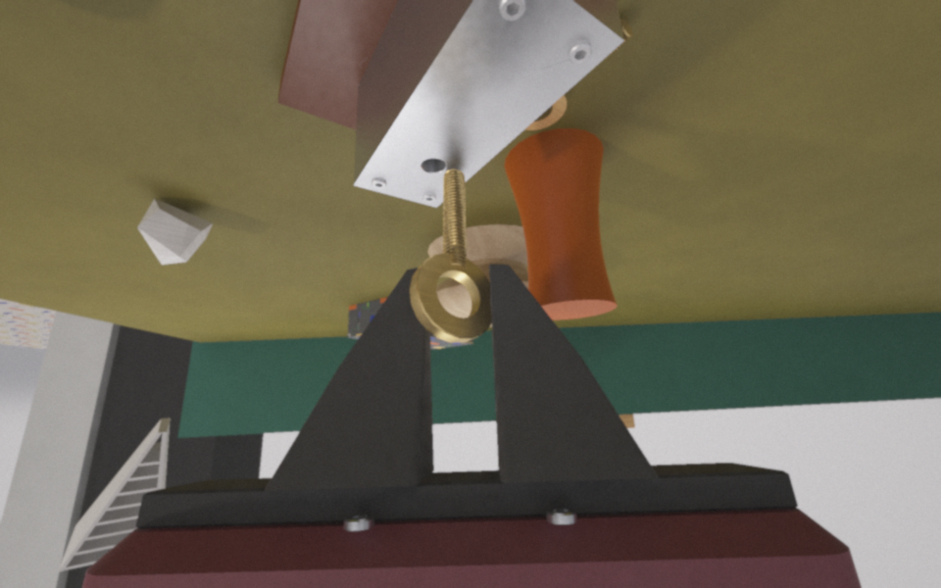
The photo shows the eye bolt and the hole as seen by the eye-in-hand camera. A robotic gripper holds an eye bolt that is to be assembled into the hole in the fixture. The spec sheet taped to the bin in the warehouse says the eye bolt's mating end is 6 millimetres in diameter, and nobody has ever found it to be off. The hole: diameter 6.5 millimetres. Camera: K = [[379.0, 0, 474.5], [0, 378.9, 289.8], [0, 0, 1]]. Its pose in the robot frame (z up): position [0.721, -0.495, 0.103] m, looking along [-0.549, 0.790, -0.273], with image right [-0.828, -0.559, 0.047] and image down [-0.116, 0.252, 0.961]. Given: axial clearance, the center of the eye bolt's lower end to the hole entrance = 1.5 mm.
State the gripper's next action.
Tilt the eye bolt's rear end 10 degrees away from the camera, pivoting on its tip. Shift the eye bolt 5.4 mm left and 2.6 mm towards the camera. Then slide it straight in.
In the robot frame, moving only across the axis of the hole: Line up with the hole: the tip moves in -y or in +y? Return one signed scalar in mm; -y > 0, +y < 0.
-0.5
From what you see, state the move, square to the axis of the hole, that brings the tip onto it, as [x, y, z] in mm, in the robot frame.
[5.9, 0.5, 0.0]
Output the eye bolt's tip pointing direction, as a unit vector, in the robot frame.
[-0.11, 0.14, -0.98]
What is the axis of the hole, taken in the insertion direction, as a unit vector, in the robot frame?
[0.00, 0.00, -1.00]
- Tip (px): [454, 176]
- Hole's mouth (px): [433, 166]
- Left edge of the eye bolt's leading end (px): [443, 176]
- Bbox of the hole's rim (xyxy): [421, 158, 445, 173]
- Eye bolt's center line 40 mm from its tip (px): [455, 311]
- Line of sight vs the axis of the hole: 56 degrees
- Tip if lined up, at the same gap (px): [433, 171]
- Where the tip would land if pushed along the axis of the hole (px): [453, 171]
